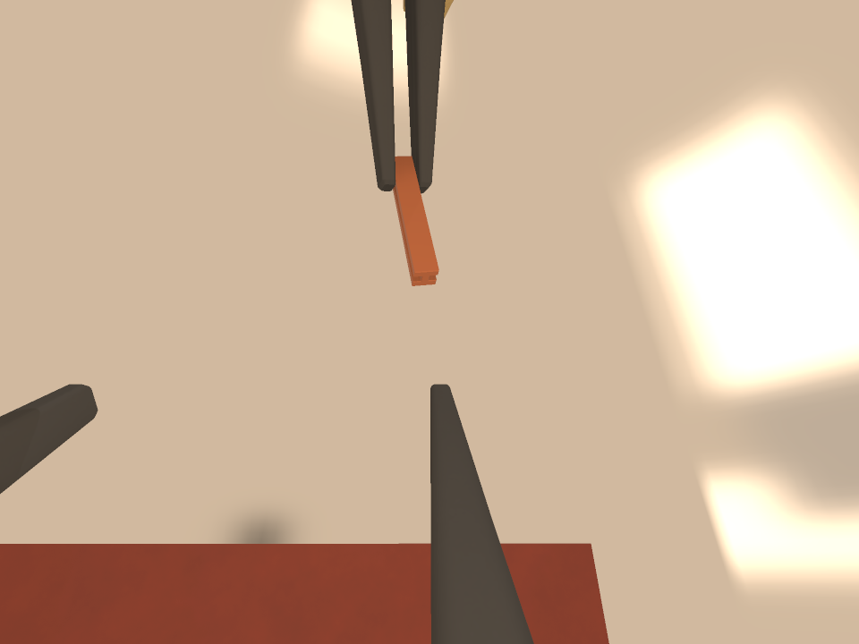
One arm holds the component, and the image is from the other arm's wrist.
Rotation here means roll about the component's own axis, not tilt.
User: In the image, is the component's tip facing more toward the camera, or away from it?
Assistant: Toward
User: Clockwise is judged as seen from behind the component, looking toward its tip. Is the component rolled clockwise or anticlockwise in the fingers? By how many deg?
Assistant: Clockwise, 7 degrees
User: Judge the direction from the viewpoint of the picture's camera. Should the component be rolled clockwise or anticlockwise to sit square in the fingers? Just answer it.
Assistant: Clockwise
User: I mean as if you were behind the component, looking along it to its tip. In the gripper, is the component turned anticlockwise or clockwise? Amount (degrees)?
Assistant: Clockwise, 7 degrees
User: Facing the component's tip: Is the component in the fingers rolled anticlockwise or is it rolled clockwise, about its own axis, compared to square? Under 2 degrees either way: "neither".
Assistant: Anticlockwise
